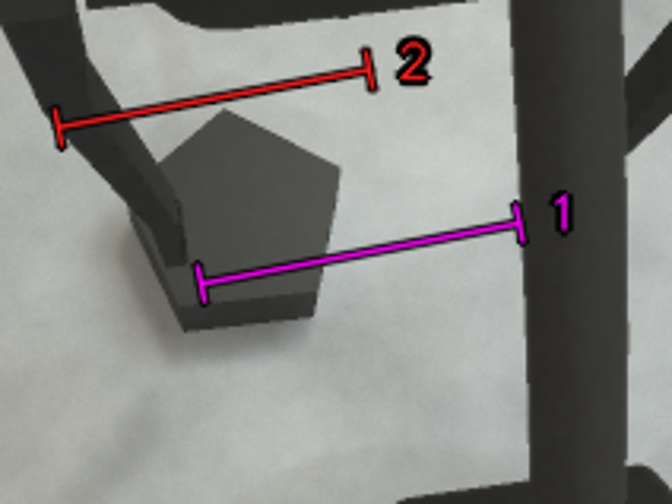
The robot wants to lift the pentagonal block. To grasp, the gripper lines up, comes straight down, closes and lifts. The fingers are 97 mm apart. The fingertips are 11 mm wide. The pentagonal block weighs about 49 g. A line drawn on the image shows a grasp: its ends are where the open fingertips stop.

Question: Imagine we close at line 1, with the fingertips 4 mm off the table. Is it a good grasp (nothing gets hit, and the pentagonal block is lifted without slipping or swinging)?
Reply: No.
